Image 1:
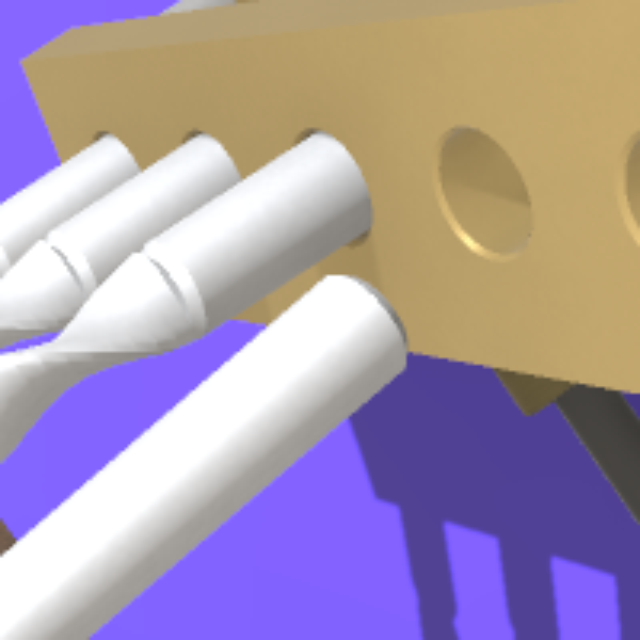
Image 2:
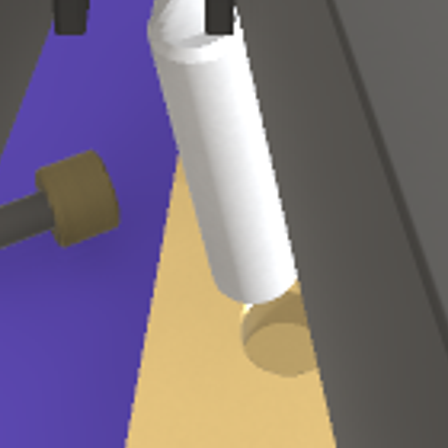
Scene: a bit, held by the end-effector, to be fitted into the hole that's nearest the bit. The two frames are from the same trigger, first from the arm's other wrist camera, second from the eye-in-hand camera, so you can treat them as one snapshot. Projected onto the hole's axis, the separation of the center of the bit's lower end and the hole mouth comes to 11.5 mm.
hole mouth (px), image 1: (480, 195)
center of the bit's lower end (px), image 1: (372, 316)
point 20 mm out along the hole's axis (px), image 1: (267, 334)
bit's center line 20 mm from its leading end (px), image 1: (175, 485)
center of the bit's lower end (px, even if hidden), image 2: (256, 270)
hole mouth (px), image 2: (287, 330)
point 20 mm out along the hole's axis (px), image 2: (291, 227)
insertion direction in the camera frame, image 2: [0.01, 0.74, 0.67]
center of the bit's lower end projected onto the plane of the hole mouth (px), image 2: (255, 327)
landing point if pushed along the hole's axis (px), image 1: (492, 237)
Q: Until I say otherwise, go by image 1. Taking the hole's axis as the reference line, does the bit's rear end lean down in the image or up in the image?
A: down
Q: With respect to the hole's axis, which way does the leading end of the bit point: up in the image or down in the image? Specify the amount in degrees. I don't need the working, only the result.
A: 8° up
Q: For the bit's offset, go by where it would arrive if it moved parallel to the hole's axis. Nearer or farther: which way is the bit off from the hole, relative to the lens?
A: Farther
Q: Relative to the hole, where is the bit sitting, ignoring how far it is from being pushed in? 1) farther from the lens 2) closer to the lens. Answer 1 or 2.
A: 1
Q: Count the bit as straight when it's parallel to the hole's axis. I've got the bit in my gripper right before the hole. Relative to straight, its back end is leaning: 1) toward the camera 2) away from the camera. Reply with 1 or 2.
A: 2
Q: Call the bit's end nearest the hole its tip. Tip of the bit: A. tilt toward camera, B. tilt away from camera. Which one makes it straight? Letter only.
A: B
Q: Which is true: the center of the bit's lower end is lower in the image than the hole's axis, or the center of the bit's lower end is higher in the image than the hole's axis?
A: lower
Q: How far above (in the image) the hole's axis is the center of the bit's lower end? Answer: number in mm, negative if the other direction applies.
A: -3.3
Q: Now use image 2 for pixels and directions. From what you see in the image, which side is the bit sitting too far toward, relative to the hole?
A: The left
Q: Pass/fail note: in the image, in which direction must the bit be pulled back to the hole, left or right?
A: Right
